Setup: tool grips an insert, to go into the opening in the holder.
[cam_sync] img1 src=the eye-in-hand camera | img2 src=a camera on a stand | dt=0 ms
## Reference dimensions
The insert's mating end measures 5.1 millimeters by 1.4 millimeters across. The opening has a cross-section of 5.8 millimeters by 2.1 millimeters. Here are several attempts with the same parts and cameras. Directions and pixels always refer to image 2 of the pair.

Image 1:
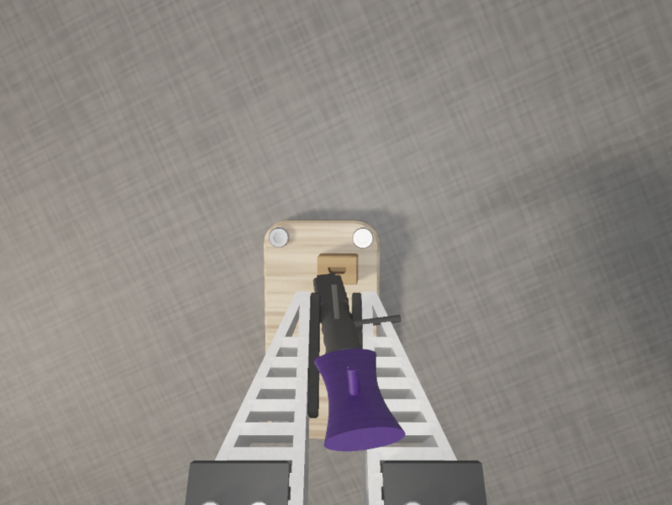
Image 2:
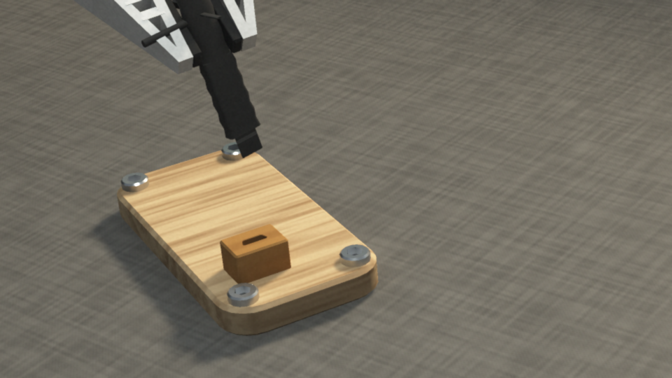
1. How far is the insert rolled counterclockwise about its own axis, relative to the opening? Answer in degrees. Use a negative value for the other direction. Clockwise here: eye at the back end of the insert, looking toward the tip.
5

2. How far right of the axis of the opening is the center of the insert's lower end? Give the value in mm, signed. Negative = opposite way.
2
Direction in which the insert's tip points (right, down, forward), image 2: [0.32, 0.87, 0.38]

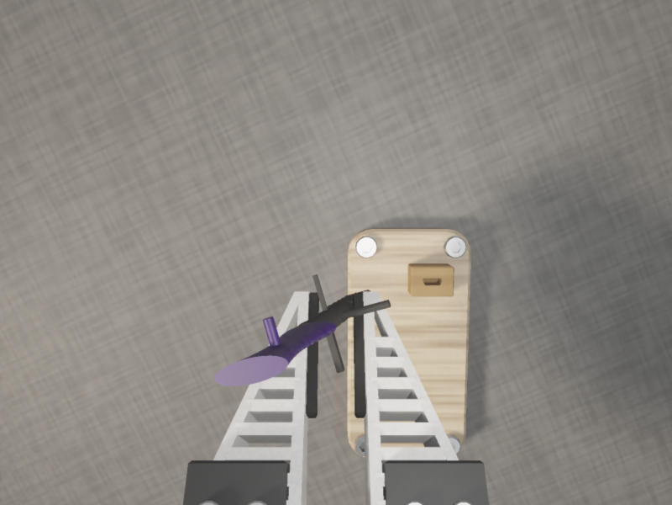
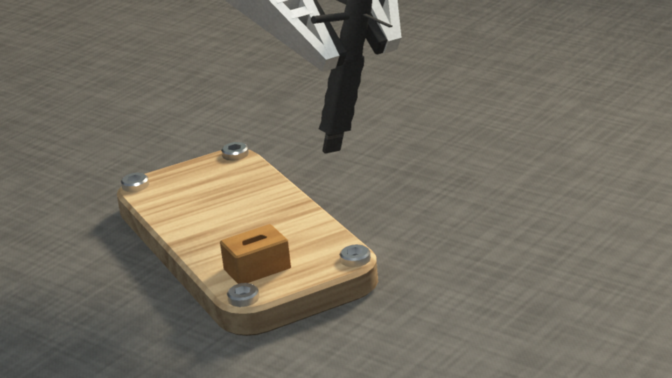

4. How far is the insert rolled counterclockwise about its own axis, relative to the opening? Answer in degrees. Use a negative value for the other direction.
18

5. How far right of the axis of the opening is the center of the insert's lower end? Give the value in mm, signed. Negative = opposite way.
19
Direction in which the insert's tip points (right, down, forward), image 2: [-0.18, 0.91, 0.38]

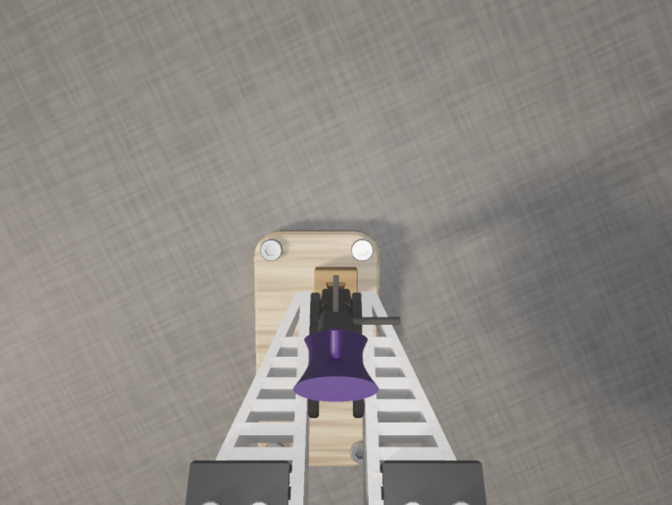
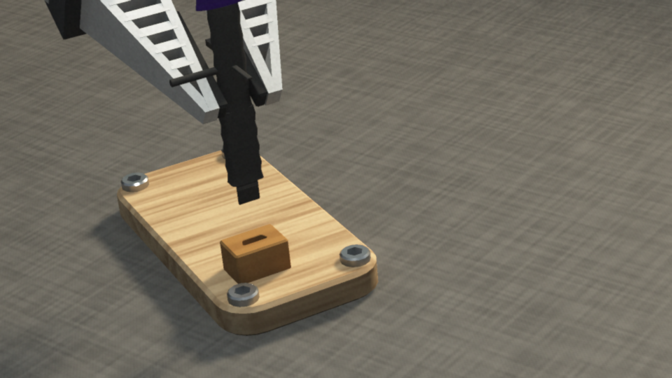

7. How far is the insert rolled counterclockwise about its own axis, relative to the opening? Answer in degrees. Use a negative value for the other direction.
0

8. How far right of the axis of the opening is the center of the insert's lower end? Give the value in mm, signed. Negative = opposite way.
0
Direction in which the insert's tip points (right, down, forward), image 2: [0.09, 0.88, 0.47]

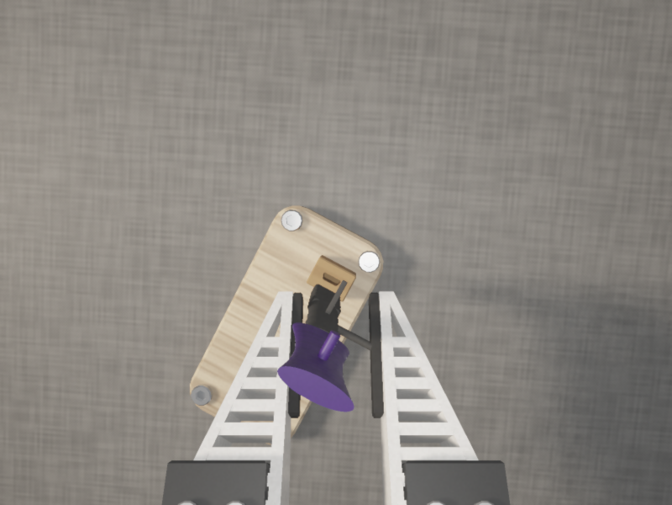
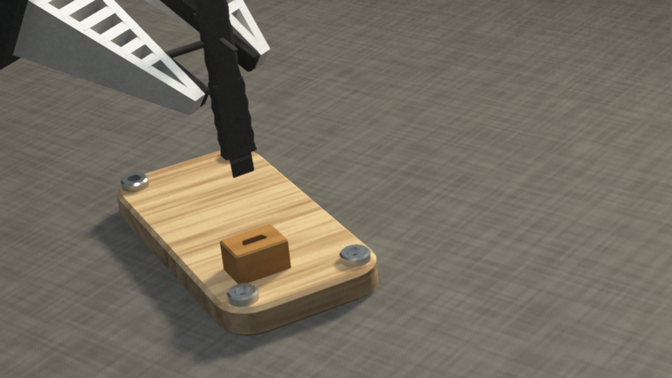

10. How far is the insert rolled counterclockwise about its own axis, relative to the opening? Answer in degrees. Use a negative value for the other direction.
-1

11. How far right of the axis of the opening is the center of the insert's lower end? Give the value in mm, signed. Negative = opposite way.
0
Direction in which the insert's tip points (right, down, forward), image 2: [0.13, 0.86, 0.49]

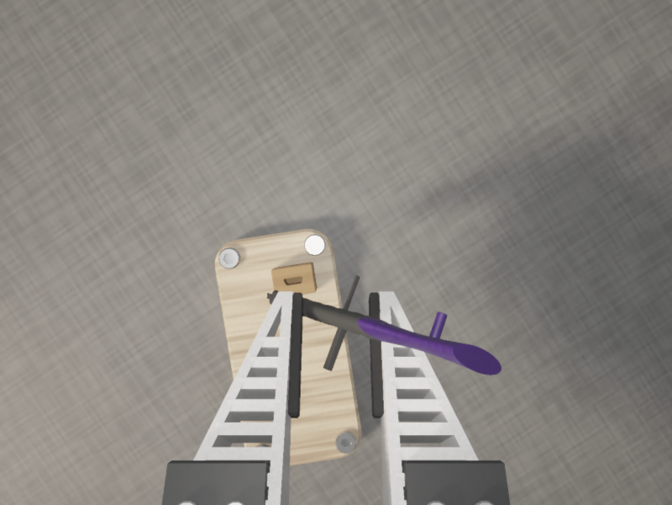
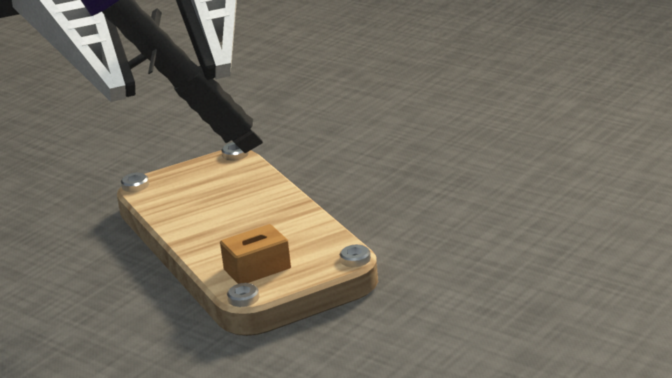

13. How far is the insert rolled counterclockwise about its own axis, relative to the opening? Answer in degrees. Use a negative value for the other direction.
-33

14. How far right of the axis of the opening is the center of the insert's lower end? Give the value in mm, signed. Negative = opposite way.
3
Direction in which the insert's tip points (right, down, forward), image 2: [0.60, 0.63, 0.50]

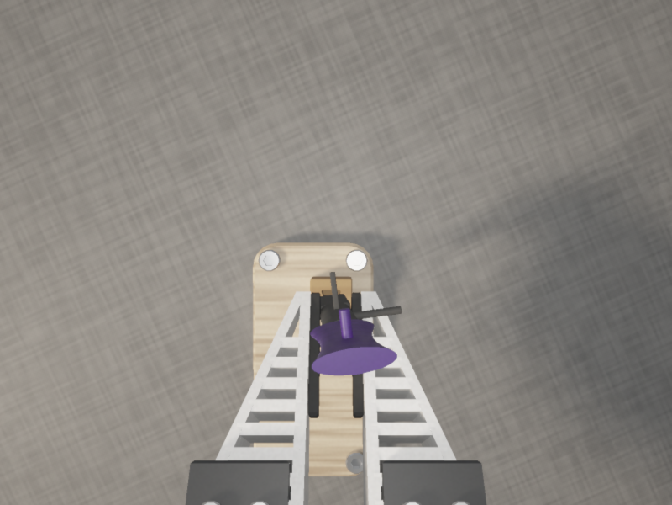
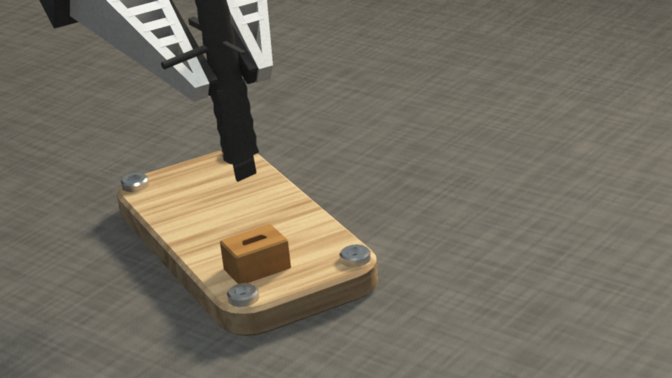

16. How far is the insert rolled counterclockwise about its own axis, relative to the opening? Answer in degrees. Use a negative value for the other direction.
7

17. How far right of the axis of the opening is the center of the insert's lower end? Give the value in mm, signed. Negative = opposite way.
0
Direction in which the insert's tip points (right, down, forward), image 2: [0.14, 0.86, 0.49]
